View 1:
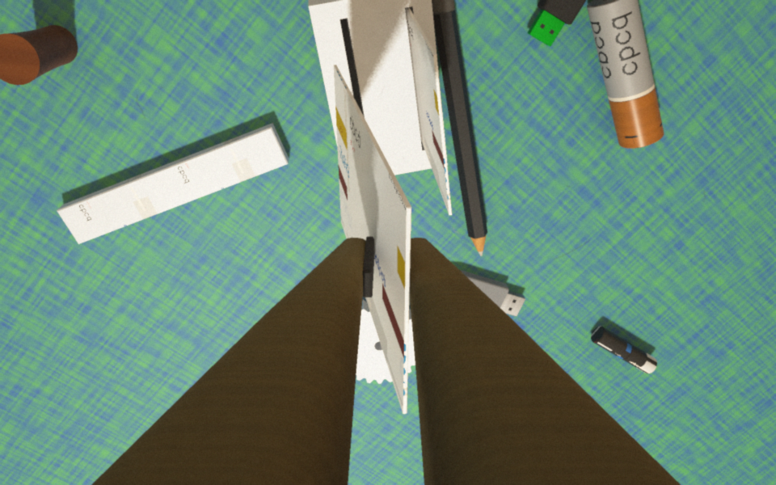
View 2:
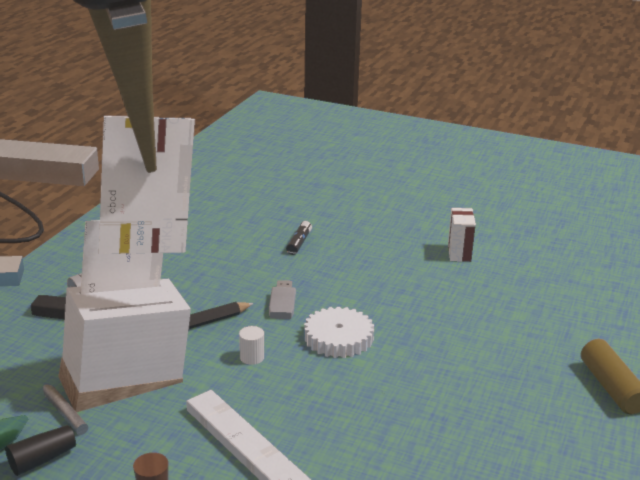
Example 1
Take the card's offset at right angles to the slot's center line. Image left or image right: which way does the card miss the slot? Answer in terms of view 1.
Image left
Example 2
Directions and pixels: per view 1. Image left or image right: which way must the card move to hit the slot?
Image right
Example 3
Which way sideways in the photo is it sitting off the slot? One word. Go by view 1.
left
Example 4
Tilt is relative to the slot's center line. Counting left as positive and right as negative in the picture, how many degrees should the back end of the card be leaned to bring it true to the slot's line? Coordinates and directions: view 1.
7°
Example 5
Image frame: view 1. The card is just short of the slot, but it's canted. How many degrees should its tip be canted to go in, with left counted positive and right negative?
-7°
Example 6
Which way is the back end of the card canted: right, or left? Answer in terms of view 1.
It's canted right.
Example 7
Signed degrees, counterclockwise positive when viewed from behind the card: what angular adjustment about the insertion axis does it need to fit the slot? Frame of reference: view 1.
+8
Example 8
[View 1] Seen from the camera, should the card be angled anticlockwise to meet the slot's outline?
Yes
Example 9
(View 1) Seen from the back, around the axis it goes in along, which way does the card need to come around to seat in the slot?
Counterclockwise
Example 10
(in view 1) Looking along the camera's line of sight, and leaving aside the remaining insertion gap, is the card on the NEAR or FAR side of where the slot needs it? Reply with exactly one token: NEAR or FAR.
FAR
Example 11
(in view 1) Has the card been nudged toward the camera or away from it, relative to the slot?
Away from it
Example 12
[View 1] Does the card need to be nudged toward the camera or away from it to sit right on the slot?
Toward it
